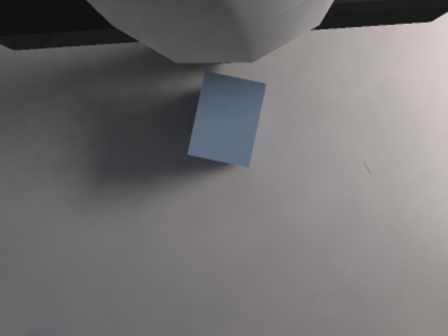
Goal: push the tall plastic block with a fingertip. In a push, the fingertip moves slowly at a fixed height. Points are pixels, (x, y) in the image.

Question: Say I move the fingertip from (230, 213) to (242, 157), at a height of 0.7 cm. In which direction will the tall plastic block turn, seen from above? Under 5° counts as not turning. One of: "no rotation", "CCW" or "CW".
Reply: CCW
